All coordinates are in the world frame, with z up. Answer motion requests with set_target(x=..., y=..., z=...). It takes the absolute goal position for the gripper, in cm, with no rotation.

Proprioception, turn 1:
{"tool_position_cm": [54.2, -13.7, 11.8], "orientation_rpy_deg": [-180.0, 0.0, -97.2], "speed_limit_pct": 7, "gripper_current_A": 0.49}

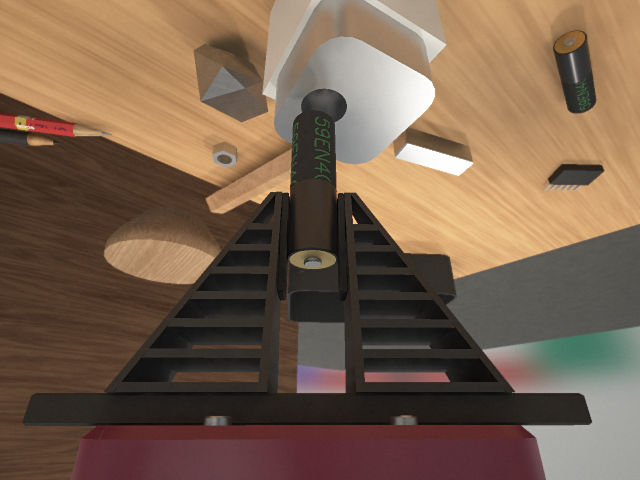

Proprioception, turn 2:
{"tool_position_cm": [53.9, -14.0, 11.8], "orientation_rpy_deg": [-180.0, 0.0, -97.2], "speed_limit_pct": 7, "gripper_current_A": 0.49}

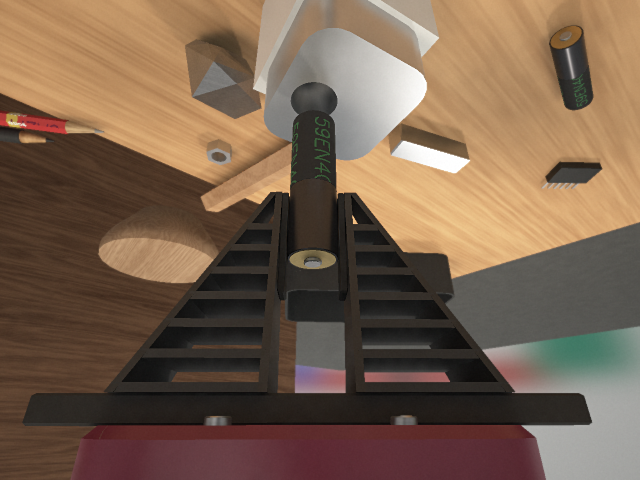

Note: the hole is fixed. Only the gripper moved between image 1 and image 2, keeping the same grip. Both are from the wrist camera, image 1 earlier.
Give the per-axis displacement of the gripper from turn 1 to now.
[-0.3, -0.3, 0.0]
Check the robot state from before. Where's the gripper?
[53.9, -14.0, 11.8]
